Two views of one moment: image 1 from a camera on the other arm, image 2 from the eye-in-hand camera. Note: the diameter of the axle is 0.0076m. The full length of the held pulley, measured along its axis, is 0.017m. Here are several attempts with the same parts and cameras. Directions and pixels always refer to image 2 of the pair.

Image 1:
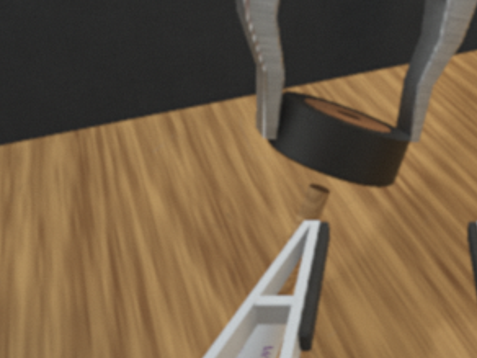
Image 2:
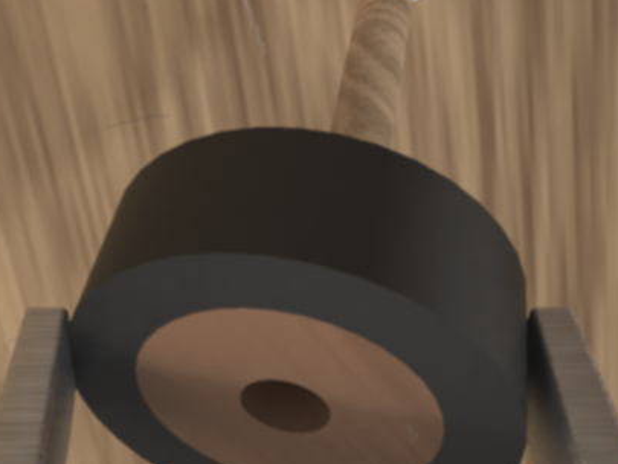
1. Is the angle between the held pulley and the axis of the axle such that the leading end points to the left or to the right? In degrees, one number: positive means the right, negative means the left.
-0.2
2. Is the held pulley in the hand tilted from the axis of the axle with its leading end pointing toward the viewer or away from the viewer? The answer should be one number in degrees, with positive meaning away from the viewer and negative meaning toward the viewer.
0.0
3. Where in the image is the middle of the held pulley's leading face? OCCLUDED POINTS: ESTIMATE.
(312, 272)
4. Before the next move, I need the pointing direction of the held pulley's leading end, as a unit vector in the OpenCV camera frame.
[0.23, -0.61, 0.76]

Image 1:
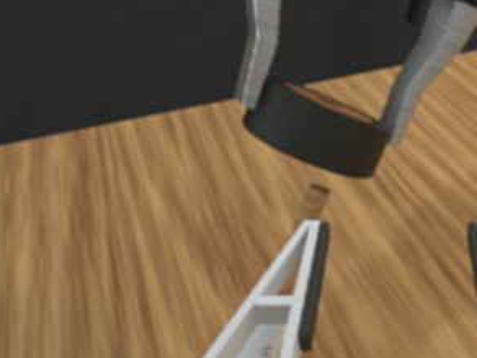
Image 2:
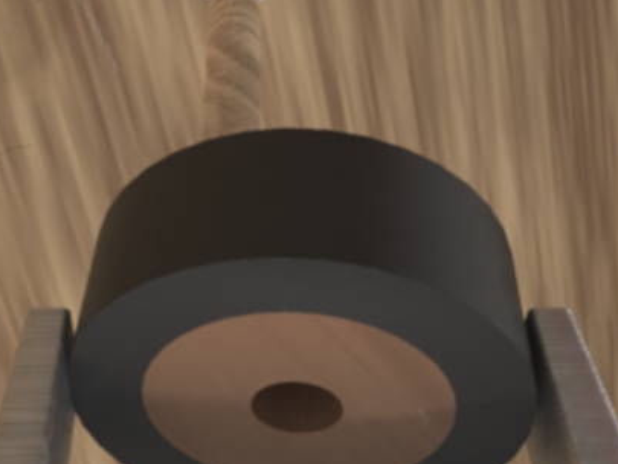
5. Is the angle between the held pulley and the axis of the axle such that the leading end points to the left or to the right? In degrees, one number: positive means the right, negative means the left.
3.7
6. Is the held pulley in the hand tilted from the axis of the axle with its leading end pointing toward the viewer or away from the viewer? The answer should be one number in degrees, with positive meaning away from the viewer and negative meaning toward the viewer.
0.0
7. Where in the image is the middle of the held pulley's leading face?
(300, 271)
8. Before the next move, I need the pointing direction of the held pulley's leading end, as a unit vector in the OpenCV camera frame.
[0.09, -0.61, 0.79]

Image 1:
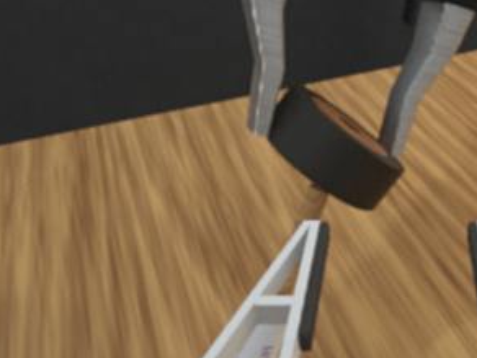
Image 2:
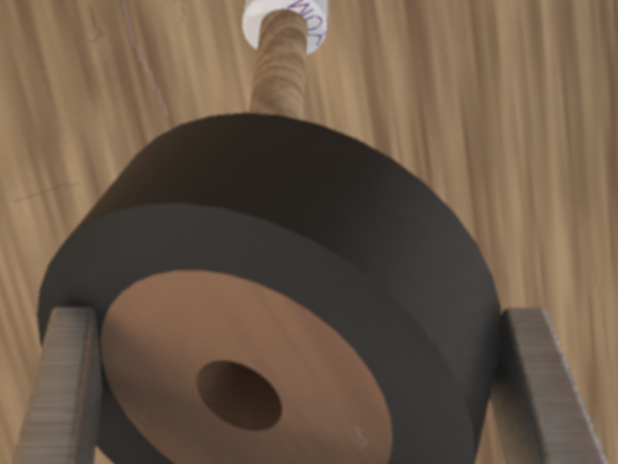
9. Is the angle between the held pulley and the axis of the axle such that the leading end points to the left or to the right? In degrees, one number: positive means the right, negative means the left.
16.5
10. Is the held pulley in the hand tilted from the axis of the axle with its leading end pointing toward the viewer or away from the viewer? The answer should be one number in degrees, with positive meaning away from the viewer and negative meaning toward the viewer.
6.4
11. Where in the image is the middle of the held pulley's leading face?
(293, 285)
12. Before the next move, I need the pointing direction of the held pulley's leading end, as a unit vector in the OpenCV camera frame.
[0.38, -0.44, 0.81]

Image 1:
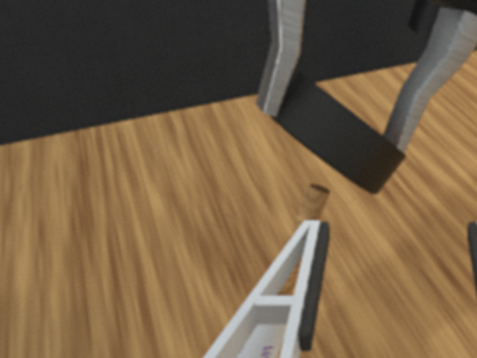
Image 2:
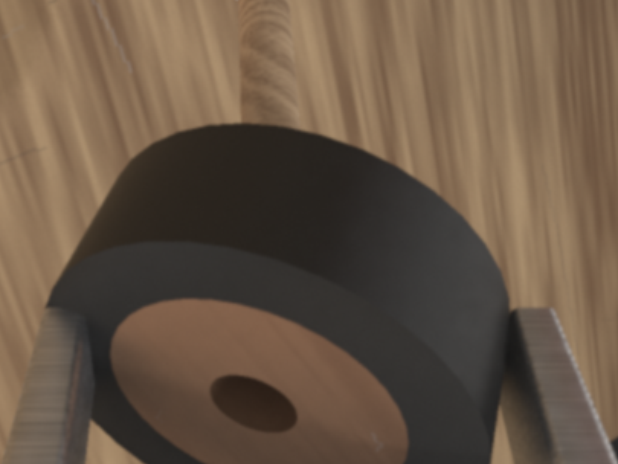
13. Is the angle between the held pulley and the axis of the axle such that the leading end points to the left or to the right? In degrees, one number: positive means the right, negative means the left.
19.1
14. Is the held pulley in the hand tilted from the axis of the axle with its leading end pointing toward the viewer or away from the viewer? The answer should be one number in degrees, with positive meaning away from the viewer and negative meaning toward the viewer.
1.7
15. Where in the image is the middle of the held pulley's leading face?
(298, 275)
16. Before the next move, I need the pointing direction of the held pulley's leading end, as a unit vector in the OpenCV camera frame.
[0.33, -0.58, 0.75]

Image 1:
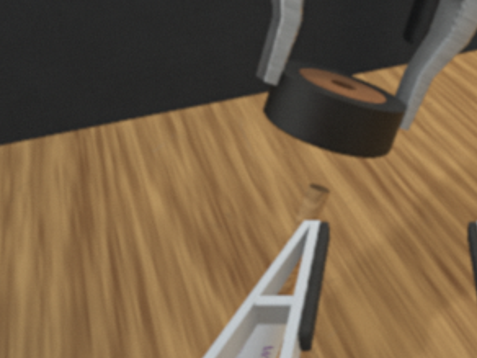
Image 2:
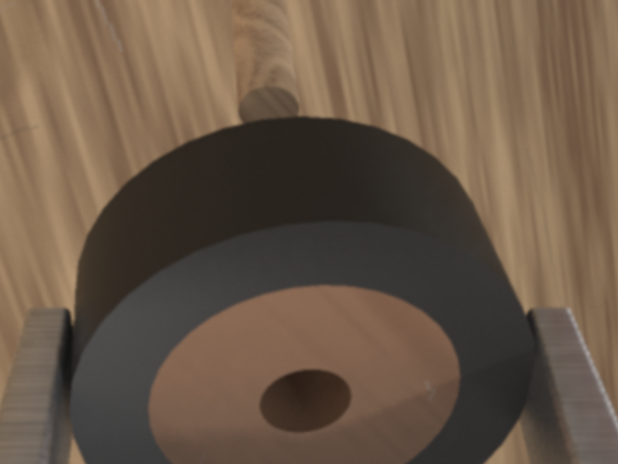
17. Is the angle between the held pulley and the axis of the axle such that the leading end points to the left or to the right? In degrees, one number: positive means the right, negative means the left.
-4.4
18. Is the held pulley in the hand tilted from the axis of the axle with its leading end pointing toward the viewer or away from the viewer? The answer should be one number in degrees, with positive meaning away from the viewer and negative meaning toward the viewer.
5.5
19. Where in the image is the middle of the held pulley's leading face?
(281, 279)
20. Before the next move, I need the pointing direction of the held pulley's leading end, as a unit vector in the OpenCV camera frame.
[-0.09, -0.49, 0.86]

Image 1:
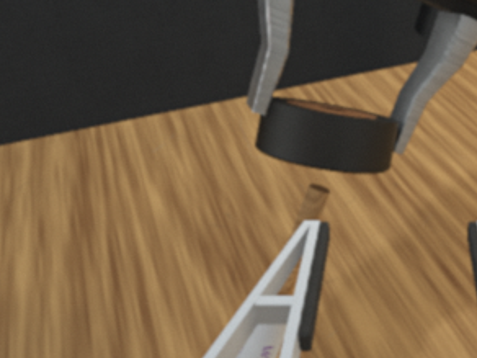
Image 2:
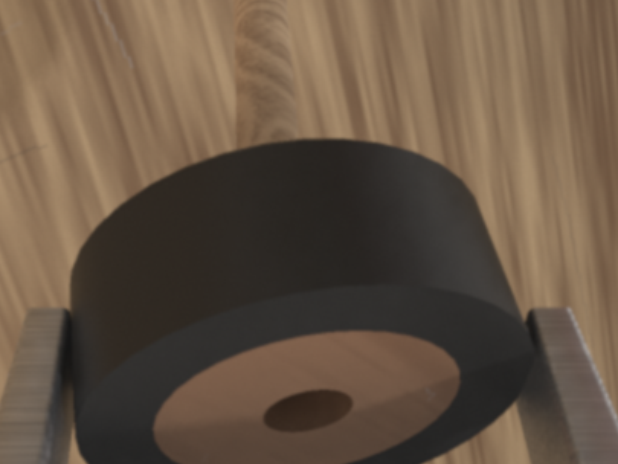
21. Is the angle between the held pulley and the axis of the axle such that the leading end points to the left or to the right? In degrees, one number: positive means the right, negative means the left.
-7.8
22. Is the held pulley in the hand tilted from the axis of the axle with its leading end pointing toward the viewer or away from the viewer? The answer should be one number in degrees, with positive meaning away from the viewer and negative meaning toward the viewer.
-6.8
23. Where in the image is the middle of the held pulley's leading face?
(277, 266)
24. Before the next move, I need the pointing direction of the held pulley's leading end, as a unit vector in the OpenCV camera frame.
[-0.14, -0.69, 0.71]
